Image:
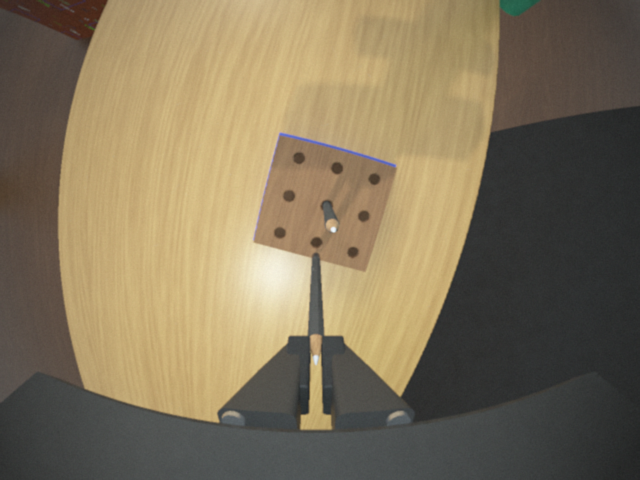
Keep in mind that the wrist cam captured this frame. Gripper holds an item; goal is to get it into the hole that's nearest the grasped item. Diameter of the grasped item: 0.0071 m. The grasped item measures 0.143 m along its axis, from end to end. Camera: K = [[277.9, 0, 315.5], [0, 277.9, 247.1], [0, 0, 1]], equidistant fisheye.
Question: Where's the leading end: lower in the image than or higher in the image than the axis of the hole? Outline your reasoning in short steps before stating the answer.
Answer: Leading end at x=315, y=256, hole at x=316, y=242
Gap along the axis ≈ 10.1 mm
Pushed straight in, it lands at x=316, y=253
Its miss has a component of 10.3 px down in the image
Scale that way ≈ 1.14 px/mm
Offset = 10.3 / 1.14 = 9.0 mm
Answer: Lower

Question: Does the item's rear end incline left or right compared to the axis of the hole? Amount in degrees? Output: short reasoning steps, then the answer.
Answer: Leading end at x=315, y=256
50 mm back along its center line: x=315, y=276
If it were straight, that would be at x=314, y=276
The difference has a component of 1.2 px right
At about 1.54 px/mm, that's 1.2 / 1.54 = 0.8 mm
Its rear end leans asin(0.8 / 50) = 1° that way, so its leading end points left
Answer: 1° right

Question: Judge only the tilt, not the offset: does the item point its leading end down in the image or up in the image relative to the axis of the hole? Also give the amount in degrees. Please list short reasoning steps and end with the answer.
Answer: Leading end at x=315, y=256
50 mm back along its center line: x=315, y=276
If it were straight, that would be at x=314, y=276
The difference has a component of 0.7 px up in the image
At about 1.45 px/mm, that's 0.7 / 1.45 = 0.5 mm
Its rear end leans asin(0.5 / 50) = 1° that way, so its leading end points down in the image
Answer: 1° down

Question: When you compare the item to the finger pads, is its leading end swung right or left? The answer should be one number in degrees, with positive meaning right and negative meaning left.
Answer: 0

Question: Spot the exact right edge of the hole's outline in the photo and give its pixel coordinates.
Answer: x=322, y=243

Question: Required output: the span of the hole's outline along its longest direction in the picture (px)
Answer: 11

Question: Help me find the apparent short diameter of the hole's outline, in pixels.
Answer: 11

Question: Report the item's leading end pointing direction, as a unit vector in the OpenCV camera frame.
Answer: [0.00, -0.22, 0.97]
